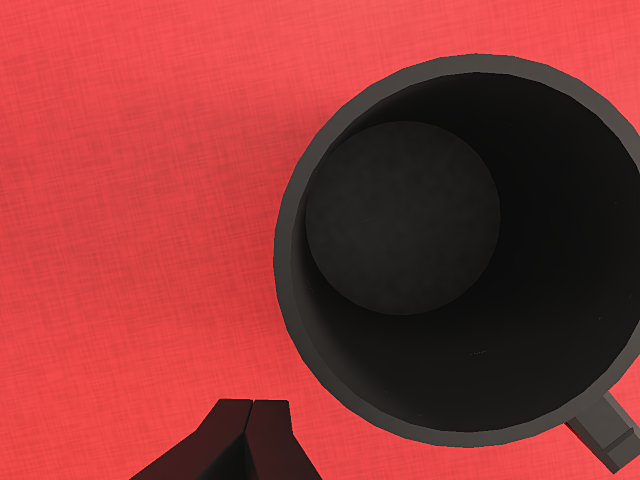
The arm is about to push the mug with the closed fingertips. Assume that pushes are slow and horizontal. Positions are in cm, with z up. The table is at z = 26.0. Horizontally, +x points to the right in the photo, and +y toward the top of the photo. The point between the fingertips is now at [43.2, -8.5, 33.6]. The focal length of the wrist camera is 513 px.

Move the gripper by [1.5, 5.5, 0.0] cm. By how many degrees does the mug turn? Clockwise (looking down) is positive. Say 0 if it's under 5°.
36

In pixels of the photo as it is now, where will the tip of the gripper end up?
[311, 221]

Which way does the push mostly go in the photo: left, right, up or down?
up

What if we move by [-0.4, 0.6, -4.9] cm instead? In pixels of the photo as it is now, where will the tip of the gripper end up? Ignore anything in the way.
[262, 350]

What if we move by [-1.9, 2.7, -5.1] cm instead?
[216, 289]

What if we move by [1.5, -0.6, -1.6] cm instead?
[313, 429]
